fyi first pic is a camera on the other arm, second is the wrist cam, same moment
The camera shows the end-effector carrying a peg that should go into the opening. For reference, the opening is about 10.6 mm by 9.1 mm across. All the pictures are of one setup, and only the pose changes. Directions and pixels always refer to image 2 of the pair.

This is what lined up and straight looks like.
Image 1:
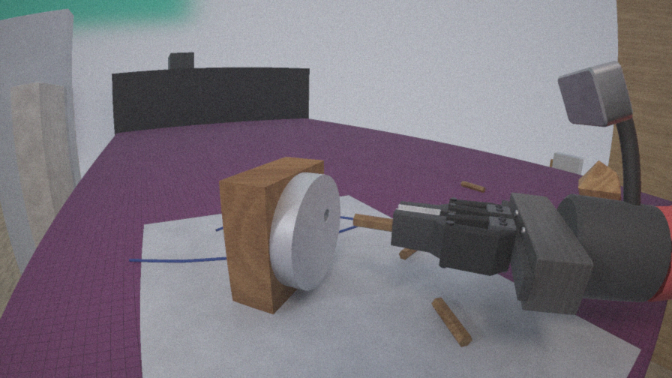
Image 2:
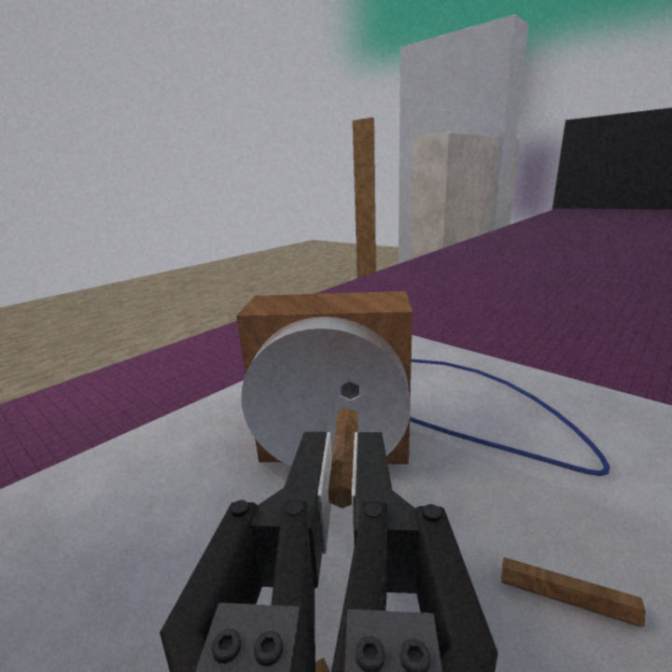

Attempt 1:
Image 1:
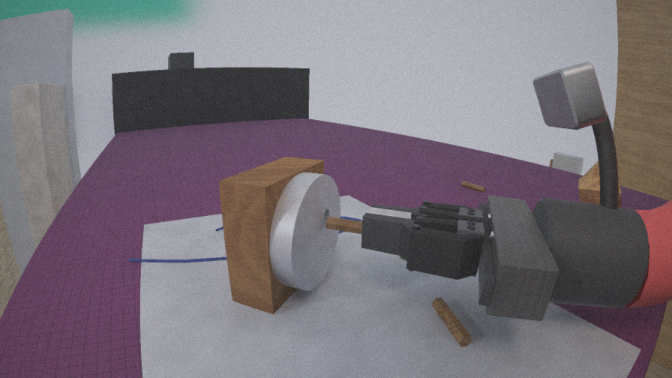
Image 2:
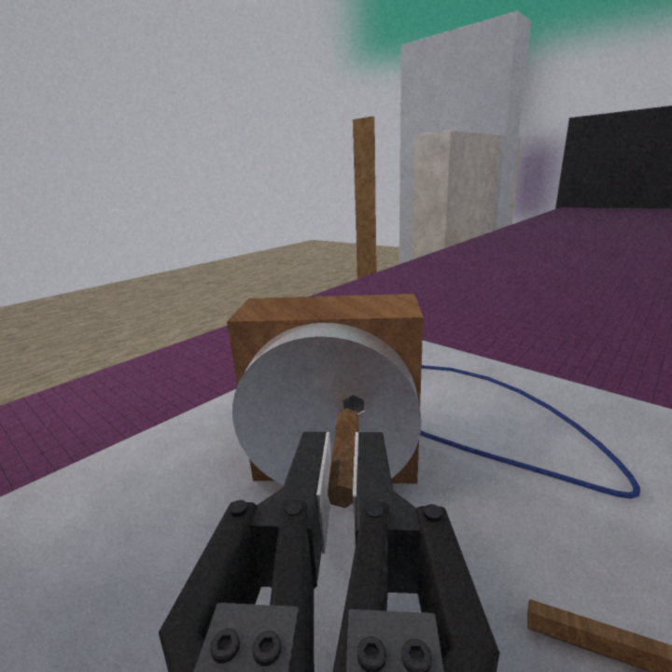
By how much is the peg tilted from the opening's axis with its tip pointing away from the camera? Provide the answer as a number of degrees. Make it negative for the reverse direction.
0.7
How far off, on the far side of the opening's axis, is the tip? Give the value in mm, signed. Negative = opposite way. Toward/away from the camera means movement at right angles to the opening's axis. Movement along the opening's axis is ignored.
4.9

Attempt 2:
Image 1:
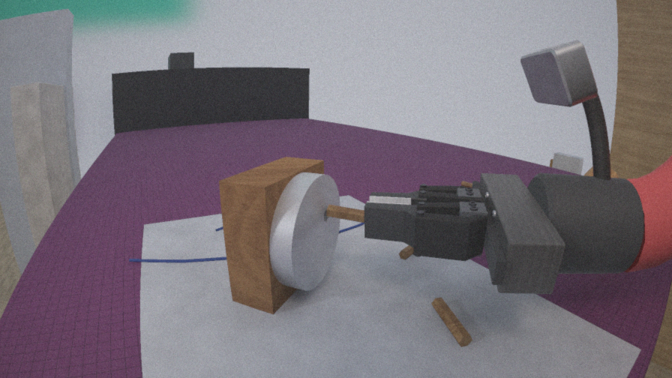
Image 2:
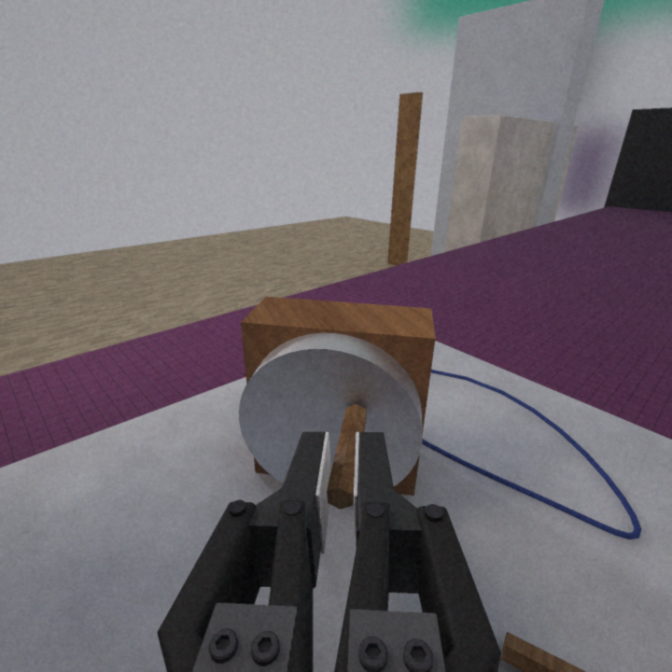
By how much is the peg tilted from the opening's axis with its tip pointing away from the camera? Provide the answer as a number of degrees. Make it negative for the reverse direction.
-1.2
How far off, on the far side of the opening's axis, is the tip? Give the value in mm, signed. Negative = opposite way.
-4.0

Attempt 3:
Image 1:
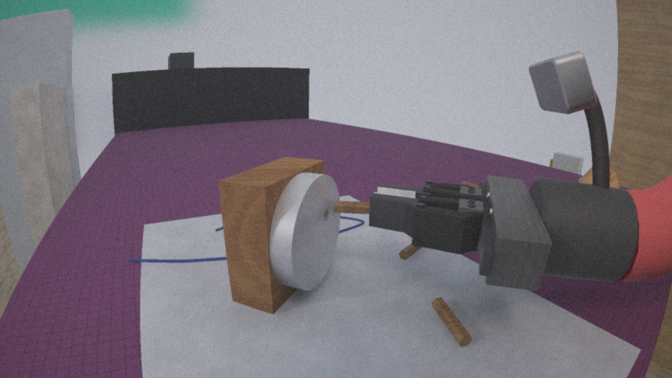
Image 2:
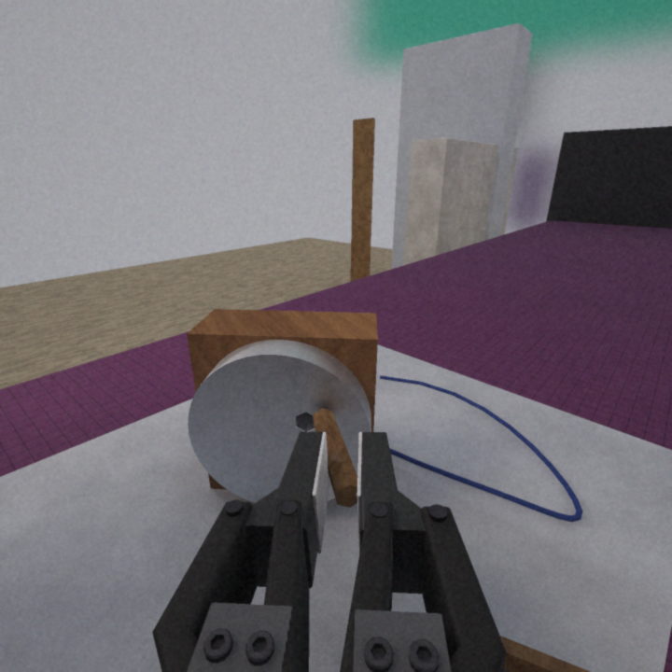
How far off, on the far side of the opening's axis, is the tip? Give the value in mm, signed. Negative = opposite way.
-6.3
